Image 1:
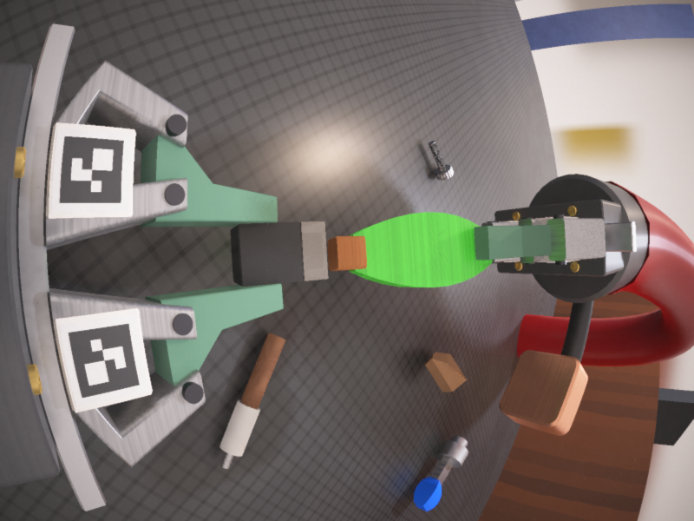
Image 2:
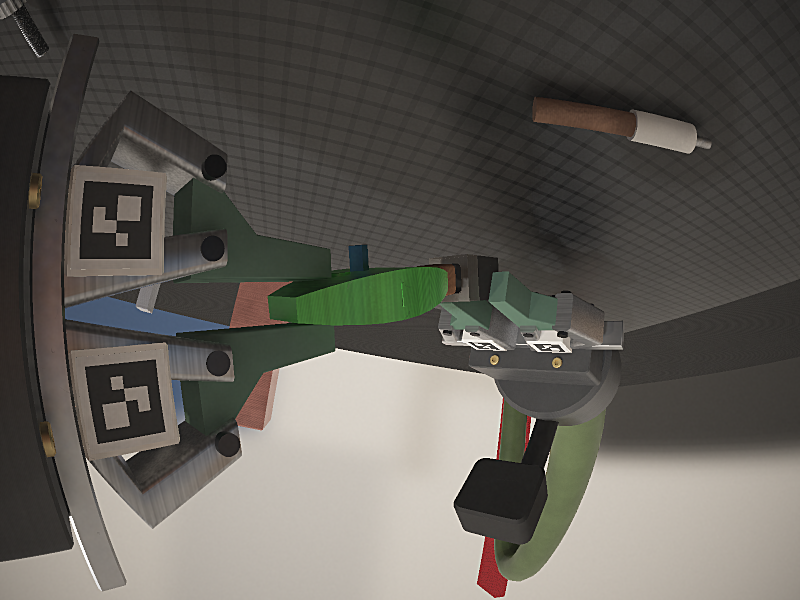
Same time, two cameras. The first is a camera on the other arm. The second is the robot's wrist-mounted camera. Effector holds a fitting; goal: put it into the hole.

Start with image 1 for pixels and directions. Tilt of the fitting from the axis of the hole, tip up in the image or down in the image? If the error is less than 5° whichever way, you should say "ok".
ok
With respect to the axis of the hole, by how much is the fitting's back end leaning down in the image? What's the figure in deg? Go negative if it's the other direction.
1
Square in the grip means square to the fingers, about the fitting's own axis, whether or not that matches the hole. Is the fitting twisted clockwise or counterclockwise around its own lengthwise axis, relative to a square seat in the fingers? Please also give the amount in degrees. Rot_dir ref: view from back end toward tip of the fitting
clockwise, 4°
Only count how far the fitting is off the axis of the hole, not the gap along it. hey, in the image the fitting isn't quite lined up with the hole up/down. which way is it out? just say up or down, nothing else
down
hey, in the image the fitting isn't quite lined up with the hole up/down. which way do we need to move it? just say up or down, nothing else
up
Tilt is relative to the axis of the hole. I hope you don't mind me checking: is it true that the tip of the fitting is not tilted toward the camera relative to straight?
Yes
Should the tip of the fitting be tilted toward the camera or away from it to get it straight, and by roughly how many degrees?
Toward the camera, 6°
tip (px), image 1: (332, 254)
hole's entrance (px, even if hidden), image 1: (315, 250)
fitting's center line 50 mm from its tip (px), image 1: (461, 249)
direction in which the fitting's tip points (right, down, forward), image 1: [-0.93, 0.04, -0.36]
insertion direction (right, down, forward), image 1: [-0.89, 0.07, -0.46]
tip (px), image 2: (443, 278)
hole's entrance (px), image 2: (448, 279)
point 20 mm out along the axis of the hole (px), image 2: (412, 278)
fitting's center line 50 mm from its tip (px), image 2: (328, 300)
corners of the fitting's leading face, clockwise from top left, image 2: (430, 264), (454, 264), (456, 293), (432, 292)
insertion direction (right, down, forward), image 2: [0.65, -0.04, 0.76]
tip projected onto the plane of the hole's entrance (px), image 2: (451, 279)
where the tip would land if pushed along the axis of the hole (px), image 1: (316, 255)
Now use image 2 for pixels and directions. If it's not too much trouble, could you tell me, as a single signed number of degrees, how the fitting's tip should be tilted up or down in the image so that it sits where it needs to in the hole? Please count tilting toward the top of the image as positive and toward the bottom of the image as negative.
-6°
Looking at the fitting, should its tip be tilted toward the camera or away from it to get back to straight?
toward
